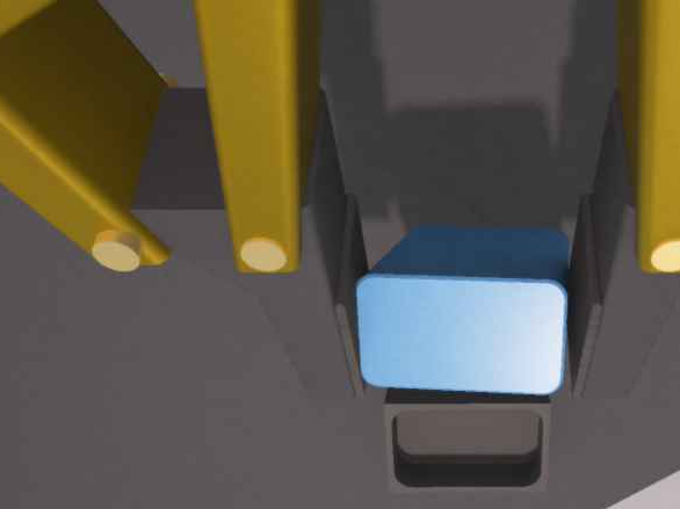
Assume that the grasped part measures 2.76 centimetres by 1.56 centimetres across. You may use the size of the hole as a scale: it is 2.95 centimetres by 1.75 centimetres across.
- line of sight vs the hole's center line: 29.1 deg
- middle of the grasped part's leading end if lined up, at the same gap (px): x=467, y=454
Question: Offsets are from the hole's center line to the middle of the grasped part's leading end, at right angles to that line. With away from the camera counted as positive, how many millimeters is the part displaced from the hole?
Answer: -36.4 mm
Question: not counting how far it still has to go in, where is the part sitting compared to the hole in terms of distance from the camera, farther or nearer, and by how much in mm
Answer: nearer, 36.4 mm
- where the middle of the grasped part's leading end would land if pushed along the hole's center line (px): x=487, y=268
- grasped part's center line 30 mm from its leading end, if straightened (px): x=492, y=332
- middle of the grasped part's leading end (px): x=487, y=271
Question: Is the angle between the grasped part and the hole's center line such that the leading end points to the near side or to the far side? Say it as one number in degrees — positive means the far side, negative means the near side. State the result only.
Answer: 3.2
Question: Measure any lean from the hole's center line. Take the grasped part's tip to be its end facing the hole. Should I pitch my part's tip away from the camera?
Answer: No.
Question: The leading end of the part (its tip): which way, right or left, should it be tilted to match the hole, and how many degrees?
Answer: Left, 7.0°
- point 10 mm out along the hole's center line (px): x=467, y=475
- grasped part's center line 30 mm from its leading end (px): x=465, y=321
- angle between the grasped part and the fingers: 53.9 deg
